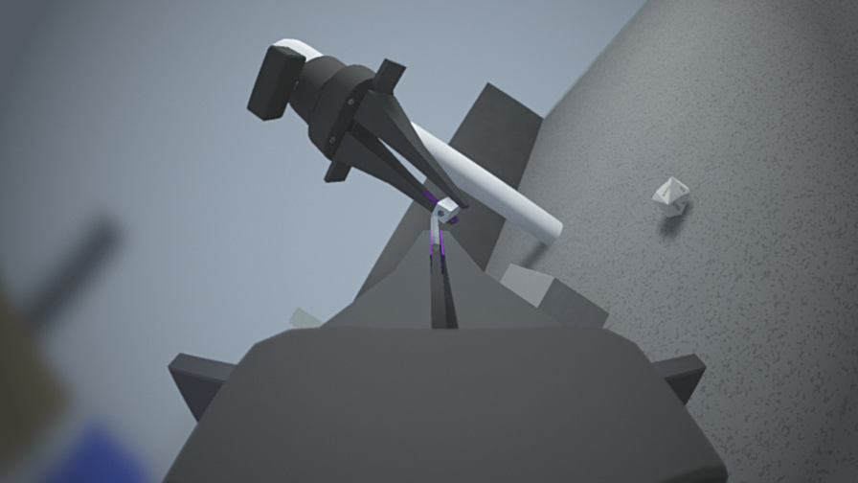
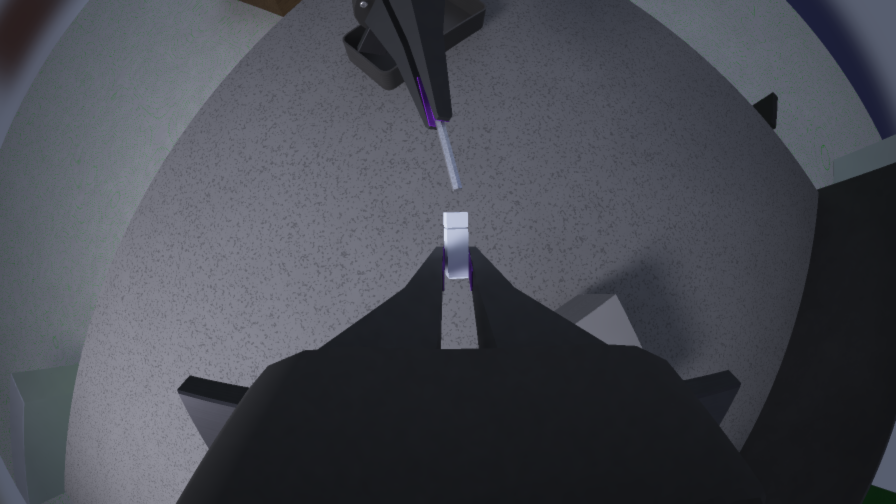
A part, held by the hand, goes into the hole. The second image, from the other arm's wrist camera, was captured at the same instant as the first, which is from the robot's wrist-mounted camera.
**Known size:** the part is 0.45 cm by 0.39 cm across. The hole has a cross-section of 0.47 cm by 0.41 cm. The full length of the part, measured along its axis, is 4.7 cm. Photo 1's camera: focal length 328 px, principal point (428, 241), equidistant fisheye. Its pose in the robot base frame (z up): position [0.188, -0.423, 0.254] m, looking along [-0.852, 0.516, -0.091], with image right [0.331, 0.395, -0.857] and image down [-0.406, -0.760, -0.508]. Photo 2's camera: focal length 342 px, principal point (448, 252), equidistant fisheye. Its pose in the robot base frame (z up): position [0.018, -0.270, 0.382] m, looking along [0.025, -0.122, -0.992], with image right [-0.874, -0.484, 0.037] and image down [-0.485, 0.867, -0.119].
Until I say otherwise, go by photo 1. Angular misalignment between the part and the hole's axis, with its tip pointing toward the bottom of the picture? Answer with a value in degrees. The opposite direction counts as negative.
-0.6
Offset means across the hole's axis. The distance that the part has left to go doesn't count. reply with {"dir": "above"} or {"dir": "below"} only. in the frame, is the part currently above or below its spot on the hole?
{"dir": "below"}
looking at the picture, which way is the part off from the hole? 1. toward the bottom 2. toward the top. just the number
1
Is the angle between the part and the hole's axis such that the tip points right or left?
Left
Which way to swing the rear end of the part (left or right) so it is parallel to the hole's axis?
Left
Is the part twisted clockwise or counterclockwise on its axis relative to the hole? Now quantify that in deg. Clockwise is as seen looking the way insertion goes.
Can't tell exactly from this view: somewhere between 3.0° clockwise and 31.0° counterclockwise. A closer look or another angle would help.
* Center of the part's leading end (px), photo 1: (434, 219)
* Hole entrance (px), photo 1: (440, 213)
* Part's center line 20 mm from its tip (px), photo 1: (434, 229)
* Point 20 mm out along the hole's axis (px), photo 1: (428, 221)
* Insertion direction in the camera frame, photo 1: [0.36, -0.31, 0.88]
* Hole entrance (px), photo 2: (455, 212)
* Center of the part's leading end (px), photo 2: (457, 190)
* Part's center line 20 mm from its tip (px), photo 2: (447, 150)
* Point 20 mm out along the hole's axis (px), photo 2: (453, 166)
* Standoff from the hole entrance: 10 mm
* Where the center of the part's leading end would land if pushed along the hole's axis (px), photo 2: (458, 212)
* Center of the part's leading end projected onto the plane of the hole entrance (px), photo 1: (439, 215)
